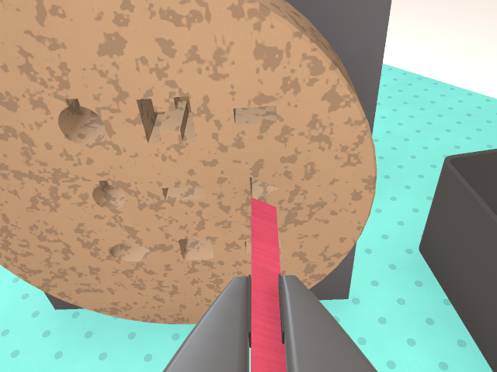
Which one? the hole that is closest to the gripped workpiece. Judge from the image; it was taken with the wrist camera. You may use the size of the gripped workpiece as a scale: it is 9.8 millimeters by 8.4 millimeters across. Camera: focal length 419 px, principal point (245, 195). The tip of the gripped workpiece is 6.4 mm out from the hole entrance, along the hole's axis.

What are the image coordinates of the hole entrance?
(260, 189)
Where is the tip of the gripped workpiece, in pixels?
(260, 207)
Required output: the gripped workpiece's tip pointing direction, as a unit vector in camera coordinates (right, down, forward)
[0.01, -0.65, 0.76]
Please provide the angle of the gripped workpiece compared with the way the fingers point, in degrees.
0
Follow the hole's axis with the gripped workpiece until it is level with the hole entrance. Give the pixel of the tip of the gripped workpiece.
(259, 195)
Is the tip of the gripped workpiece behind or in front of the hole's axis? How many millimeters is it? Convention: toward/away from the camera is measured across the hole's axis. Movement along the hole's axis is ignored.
2.8 mm behind
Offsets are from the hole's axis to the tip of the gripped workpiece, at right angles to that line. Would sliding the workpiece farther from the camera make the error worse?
Yes
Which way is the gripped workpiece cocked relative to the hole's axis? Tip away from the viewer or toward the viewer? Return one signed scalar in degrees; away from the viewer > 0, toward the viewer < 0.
0
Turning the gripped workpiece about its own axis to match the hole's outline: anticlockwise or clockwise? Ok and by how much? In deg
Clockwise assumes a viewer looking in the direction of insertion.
1 deg anticlockwise
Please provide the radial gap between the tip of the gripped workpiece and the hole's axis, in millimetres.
2.8
